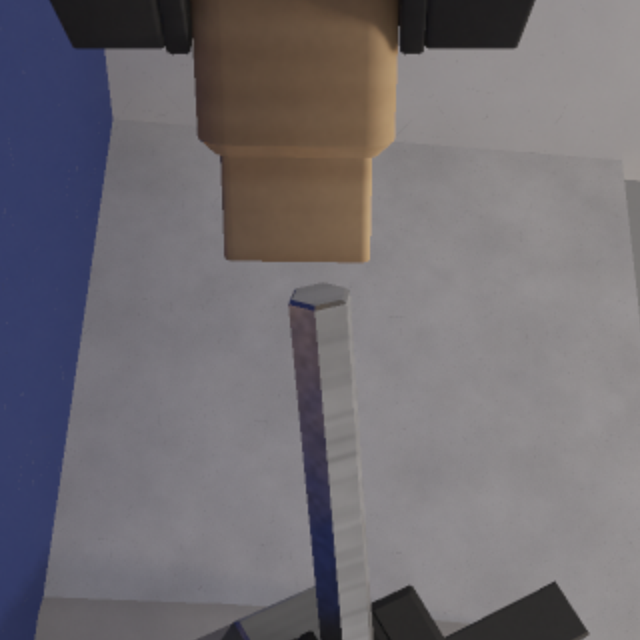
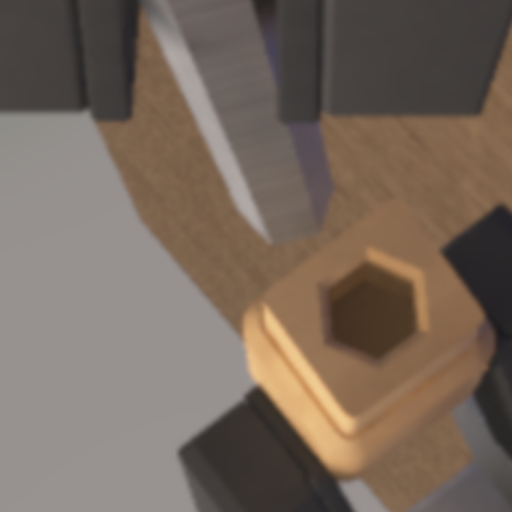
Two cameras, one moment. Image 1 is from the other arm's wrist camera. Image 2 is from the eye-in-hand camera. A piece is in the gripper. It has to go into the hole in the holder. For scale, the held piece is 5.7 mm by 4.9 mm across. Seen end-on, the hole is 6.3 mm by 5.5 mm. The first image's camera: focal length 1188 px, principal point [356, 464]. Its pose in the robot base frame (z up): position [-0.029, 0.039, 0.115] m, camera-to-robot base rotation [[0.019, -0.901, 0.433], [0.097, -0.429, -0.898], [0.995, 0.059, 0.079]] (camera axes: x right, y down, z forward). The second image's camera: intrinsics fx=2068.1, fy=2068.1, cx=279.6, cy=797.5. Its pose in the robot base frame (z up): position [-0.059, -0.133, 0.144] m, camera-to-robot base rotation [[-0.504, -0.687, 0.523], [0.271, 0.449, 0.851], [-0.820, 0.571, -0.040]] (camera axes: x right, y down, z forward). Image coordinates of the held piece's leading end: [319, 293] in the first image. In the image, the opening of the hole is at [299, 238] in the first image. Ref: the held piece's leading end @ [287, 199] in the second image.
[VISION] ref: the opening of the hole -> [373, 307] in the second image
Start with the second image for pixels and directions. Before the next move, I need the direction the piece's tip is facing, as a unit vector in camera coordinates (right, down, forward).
[0.07, -0.09, 0.99]

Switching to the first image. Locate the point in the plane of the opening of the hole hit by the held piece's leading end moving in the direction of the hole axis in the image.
[319, 207]

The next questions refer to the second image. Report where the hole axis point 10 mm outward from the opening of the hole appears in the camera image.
[379, 273]

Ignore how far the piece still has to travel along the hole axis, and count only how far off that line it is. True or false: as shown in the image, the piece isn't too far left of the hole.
False

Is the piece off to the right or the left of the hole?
It's off to the left.

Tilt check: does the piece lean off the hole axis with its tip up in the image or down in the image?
Up

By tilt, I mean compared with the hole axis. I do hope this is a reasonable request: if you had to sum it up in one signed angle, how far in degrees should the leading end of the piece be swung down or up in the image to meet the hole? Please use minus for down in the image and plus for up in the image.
-3°

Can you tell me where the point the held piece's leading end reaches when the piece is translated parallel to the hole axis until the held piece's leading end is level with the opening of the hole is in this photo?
[288, 229]

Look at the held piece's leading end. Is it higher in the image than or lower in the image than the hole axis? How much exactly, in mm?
4.8 mm higher

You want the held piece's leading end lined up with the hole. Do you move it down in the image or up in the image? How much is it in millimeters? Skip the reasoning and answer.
4.8 mm down

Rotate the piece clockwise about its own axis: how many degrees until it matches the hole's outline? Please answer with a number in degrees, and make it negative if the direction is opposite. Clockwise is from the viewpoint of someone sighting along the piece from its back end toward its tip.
-23

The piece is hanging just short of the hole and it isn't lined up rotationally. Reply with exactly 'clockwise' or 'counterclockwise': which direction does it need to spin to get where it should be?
counterclockwise

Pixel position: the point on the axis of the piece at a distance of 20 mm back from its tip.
[258, 117]

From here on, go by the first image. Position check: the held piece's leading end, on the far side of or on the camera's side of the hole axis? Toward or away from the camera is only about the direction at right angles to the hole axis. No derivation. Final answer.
Far side
